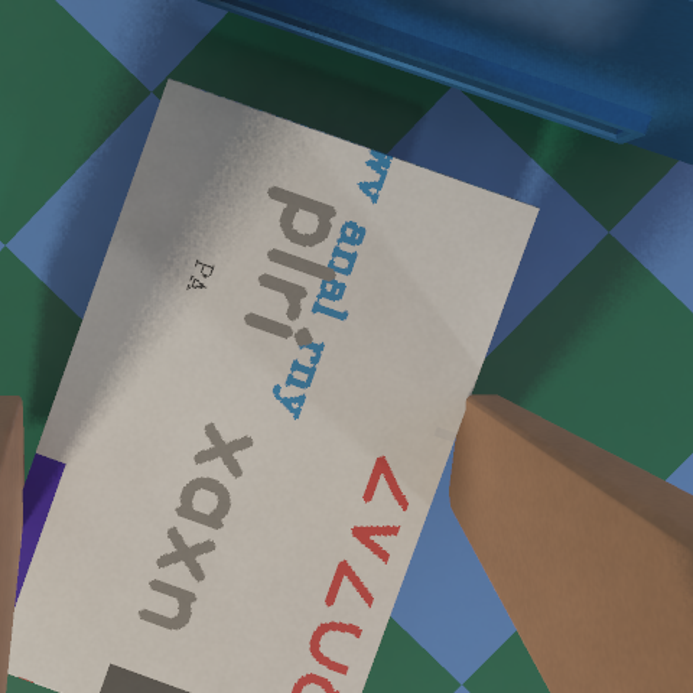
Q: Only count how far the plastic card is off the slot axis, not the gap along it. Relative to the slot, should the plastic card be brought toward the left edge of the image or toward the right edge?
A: It should be brought toward the right edge.

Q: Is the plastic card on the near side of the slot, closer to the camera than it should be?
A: No
